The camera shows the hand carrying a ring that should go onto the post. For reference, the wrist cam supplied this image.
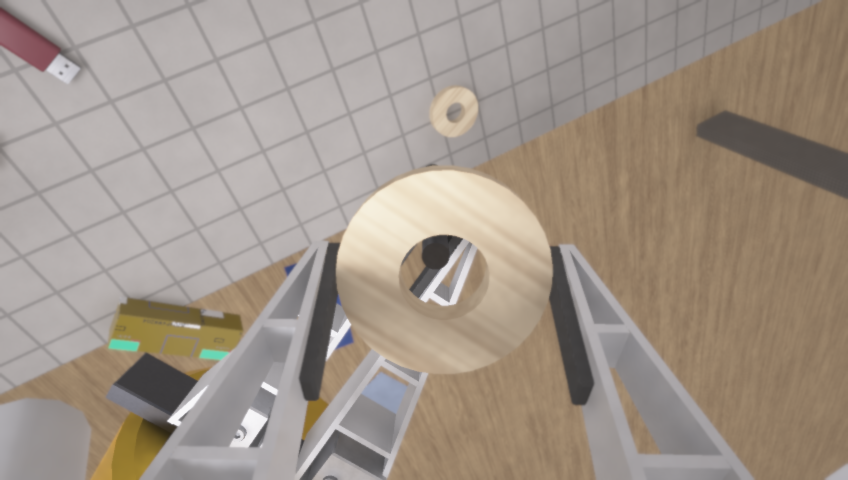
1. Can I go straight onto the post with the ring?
Yes. It's lined up and straight, so guide it straight on.
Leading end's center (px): [443, 266]
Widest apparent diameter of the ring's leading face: 202 px
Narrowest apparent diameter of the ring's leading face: 191 px
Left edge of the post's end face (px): [421, 257]
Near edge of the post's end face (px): [434, 242]
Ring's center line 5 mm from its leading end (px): [443, 275]
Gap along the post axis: 13.2 mm
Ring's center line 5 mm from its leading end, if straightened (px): [443, 275]
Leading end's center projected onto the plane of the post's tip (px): [441, 246]
